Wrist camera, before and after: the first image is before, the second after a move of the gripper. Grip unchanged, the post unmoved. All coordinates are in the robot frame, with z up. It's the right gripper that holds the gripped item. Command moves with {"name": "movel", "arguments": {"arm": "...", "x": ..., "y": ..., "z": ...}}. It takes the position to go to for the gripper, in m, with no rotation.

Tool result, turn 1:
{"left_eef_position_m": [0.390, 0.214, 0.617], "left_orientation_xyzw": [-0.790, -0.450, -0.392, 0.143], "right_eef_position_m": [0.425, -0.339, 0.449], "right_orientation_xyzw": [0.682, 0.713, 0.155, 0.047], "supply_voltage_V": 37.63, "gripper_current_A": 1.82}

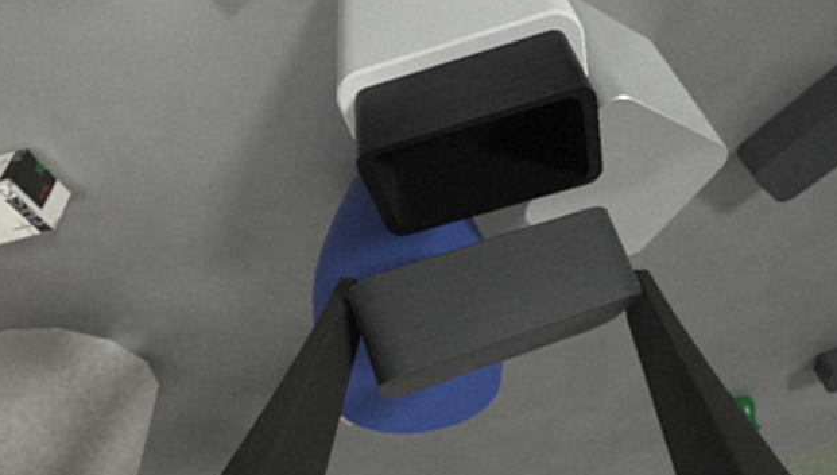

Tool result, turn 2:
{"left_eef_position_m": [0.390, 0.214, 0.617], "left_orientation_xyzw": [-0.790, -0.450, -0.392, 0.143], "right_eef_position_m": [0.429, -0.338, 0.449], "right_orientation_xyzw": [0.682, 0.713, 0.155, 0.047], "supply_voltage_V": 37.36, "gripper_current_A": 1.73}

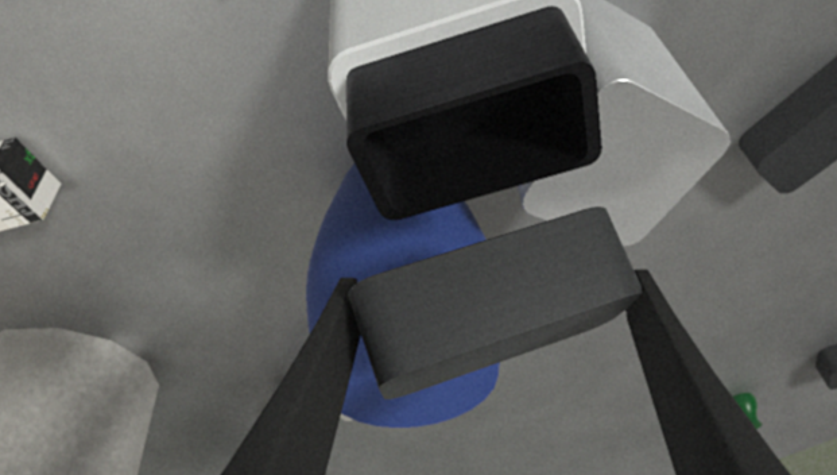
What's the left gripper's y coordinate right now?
0.214

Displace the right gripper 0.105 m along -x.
{"name": "movel", "arguments": {"arm": "right", "x": 0.324, "y": -0.338, "z": 0.449}}
